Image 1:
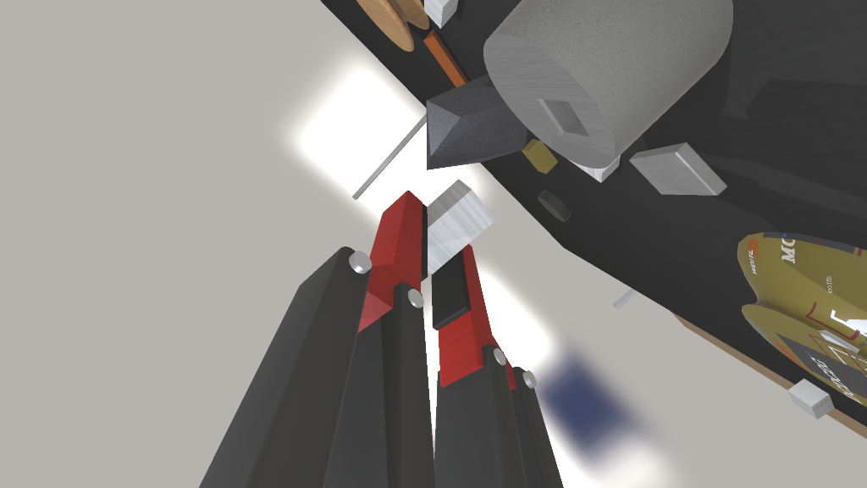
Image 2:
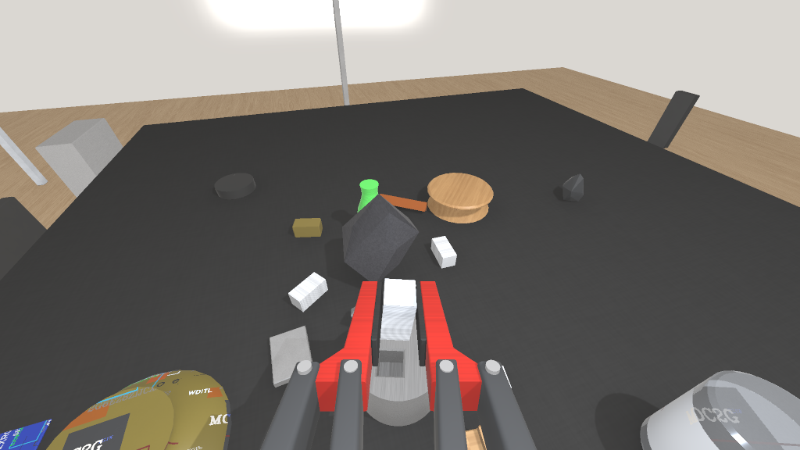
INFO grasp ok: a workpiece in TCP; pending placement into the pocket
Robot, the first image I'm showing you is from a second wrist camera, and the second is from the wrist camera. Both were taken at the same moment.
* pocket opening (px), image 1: (564, 120)

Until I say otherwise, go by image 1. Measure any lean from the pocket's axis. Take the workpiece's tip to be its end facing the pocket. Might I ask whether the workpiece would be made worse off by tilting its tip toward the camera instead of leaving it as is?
No

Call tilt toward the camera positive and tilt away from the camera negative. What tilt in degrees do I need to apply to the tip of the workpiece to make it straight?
+3°
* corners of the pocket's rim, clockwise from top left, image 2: (378, 349), (403, 350), (402, 376), (376, 374)
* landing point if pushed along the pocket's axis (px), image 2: (395, 362)
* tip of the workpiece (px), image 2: (394, 326)
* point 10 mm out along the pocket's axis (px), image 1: (543, 142)

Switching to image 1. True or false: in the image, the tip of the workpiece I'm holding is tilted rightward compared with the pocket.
True

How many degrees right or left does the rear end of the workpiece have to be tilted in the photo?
5° right.

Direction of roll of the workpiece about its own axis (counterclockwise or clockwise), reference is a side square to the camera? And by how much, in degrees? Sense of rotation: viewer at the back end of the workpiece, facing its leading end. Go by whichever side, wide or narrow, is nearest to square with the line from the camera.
26 degrees clockwise

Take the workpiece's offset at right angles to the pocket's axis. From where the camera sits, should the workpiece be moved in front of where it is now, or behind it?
behind
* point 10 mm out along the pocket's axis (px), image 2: (390, 354)
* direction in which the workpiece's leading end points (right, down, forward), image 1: [0.75, -0.65, -0.12]
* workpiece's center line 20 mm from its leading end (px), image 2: (398, 304)
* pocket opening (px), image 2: (390, 362)
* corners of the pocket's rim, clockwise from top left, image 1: (540, 101), (567, 104), (590, 140), (562, 133)
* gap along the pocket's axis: 0.040 m
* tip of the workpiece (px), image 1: (477, 198)
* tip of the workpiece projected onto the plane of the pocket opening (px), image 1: (560, 113)

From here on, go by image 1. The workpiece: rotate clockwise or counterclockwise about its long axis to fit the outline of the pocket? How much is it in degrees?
2 degrees clockwise
